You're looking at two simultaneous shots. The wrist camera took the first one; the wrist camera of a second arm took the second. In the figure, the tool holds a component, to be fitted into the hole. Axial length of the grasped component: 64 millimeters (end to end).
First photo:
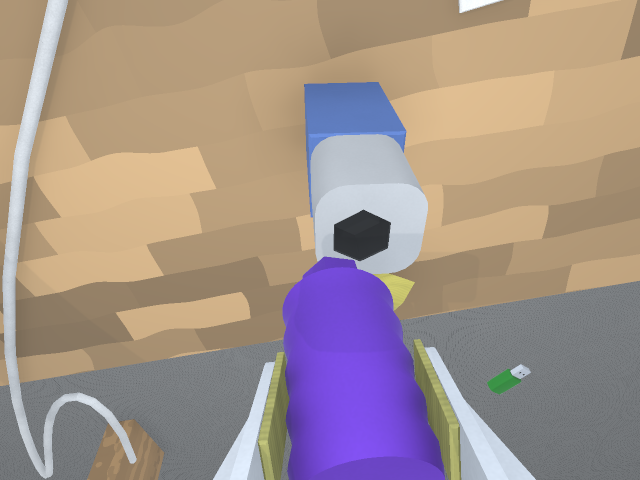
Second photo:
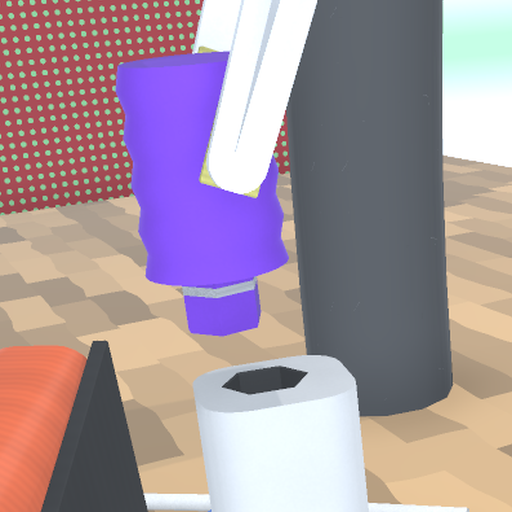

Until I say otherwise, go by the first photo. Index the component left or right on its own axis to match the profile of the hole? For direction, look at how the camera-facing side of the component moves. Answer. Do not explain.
Right

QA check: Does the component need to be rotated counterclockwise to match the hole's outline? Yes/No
No

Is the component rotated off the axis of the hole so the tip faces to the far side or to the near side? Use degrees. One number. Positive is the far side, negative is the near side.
-0.7

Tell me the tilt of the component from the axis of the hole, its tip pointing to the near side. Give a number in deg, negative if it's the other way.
0.7

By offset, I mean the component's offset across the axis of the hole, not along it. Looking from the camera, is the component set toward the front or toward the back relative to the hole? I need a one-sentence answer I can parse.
It is set toward the back.

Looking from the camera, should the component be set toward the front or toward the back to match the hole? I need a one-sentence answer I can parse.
It should be set toward the front.

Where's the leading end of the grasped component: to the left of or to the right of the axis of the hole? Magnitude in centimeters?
Left, 1.18 cm

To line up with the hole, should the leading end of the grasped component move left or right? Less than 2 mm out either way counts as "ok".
Right

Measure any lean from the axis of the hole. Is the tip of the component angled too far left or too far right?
Too far left

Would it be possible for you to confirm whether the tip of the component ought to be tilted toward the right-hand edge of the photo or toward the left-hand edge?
It ought to be tilted toward the right-hand edge.
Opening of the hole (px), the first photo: (361, 236)
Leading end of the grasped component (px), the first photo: (332, 277)
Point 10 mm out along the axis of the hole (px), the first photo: (365, 255)
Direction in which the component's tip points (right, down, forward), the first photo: [-0.10, -0.61, 0.79]
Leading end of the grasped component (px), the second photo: (226, 324)
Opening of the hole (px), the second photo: (265, 379)
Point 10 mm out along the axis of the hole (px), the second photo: (260, 340)
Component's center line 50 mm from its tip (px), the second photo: (197, 120)
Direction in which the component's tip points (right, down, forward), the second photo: [0.07, 0.92, 0.38]
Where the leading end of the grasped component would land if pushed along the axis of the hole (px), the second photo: (232, 371)
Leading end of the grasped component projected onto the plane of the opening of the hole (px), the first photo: (329, 253)
